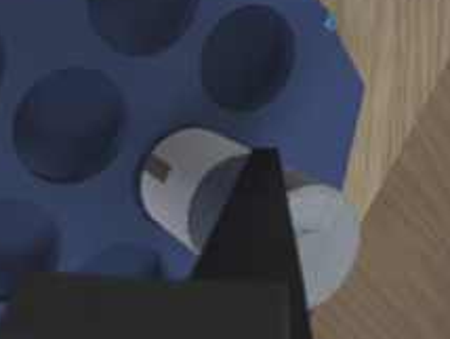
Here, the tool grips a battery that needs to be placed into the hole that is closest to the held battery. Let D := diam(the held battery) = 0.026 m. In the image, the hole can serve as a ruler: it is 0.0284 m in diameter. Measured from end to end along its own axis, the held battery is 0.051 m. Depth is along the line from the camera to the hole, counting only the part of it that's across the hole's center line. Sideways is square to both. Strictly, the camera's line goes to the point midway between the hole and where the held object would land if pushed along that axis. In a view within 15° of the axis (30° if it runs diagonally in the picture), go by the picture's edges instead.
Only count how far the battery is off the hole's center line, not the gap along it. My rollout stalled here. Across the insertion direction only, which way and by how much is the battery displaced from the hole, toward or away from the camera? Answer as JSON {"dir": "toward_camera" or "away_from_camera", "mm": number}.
{"dir": "toward_camera", "mm": 2.2}

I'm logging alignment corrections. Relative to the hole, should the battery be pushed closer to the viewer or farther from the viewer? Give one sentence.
It should be pushed farther from the viewer.

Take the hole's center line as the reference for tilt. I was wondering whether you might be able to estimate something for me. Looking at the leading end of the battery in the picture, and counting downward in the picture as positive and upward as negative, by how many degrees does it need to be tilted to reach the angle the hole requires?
-4°

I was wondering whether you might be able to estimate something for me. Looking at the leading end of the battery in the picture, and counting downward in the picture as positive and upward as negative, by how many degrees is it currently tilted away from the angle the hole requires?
+4°

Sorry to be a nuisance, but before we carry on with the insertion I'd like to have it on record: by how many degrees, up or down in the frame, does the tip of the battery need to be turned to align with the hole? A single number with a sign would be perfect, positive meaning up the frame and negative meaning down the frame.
+4°

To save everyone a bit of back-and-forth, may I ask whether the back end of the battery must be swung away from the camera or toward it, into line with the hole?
Away

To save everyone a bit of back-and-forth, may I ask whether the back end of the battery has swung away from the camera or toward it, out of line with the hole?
Toward
